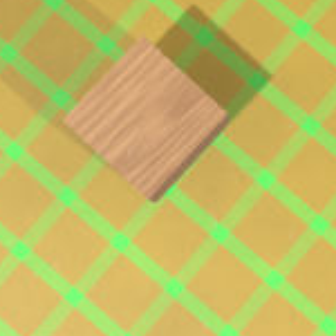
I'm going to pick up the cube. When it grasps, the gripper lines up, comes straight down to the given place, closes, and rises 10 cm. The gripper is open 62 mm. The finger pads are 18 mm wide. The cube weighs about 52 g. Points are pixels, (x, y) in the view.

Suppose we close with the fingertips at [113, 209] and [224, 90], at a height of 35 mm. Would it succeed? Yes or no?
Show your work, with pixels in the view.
Way in: clear.
The fingers overlap it by 9 mm from their tips.
Width at the pads: 44 mm
Once gripped, the pads press on it head-on.
Weight: about 52 g
Center of mass: [149, 122], 16 mm horizontally from the middle of where it's gripped
The pads can hold that.
Answer: Yes
